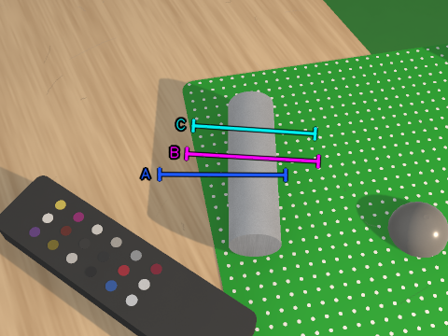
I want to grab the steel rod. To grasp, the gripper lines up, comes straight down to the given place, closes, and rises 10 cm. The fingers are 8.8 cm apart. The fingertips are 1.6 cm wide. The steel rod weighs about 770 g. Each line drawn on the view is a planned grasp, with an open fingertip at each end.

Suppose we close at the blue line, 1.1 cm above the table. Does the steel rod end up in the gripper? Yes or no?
Yes
